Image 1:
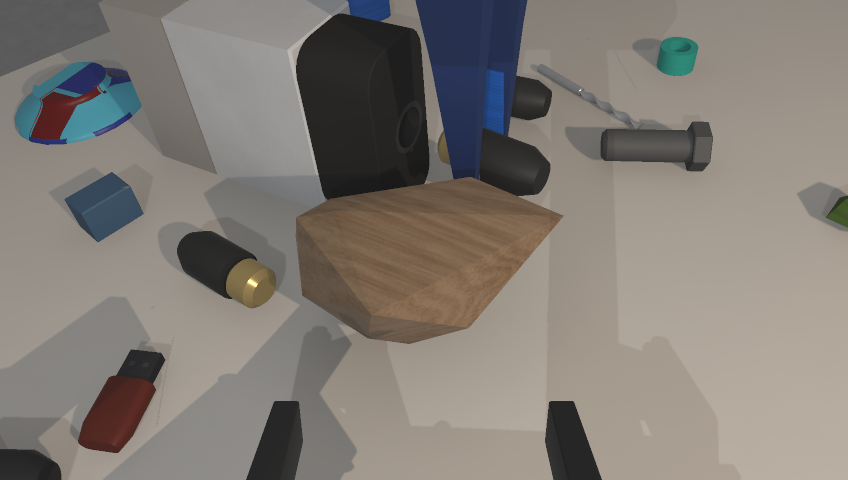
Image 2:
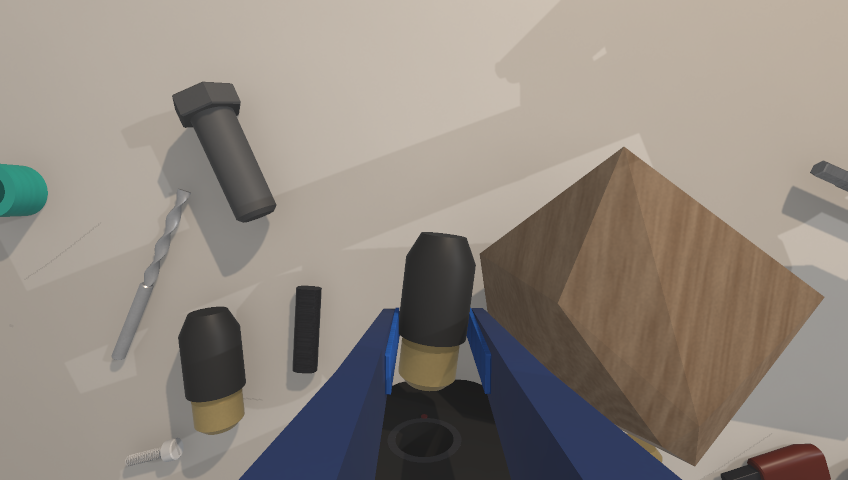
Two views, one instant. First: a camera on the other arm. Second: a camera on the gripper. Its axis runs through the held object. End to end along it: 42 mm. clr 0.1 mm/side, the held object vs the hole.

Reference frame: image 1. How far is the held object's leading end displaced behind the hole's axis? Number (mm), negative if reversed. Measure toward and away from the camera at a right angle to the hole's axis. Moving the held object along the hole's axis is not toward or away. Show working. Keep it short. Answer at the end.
Image 1: leading end at (445, 140), hole at (409, 127)
Image 2: leading end at (425, 381), hole at (424, 438)
Let g be the gap along the axis, d the offset away from image 1's camera, and s the offset downward in image 1
s ≈ 1.1 mm
In image 1 it looks 15.0 mm out along the axis: 0.9 g + 0.44 d = 15.0
In image 2 it looks 0.7 mm across the axis (right is positive): -0.75 d + 0.66 s = 0.7
Solving: g = 16.6 mm, d = 0.0 mm
Final answer: 0.0

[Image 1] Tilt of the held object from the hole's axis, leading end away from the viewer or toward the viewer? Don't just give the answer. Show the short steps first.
Leading end at (445, 140)
30 mm back along its center line: (512, 166)
If it were straight, that would be at (517, 160)
The difference has a component of 2.3 px toward the viewer
At about 0.79 px/mm, that's 2.3 / 0.79 = 2.9 mm
Its tail end leans asin(2.9 / 30) = 6° that way, so its leading end points away from the viewer
Final answer: away

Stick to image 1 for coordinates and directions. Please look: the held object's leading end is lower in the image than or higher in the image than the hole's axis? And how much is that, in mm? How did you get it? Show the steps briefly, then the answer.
Leading end at (445, 140), hole at (409, 127)
Gap along the axis ≈ 16.6 mm
Pushed straight in, it lands at (408, 130)
Its miss has a component of 2.7 px toward the bottom of the picture
Scale that way ≈ 2.55 px/mm
Offset = 2.7 / 2.55 = 1.1 mm
Final answer: lower, 1.1 mm
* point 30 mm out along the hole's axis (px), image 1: (477, 146)
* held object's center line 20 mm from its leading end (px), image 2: (434, 313)
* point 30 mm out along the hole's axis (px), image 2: (422, 336)
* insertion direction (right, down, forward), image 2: [0.02, 1.00, 0.09]
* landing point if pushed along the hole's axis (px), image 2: (426, 436)

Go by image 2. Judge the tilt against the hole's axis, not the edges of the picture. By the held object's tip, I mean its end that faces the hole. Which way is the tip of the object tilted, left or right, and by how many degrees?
Left, 8 degrees

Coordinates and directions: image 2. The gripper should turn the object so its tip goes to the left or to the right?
So the tip goes to the right.

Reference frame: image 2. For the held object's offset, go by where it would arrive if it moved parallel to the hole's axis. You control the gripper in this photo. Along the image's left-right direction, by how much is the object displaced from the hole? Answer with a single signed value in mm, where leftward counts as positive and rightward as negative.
-0.7 mm
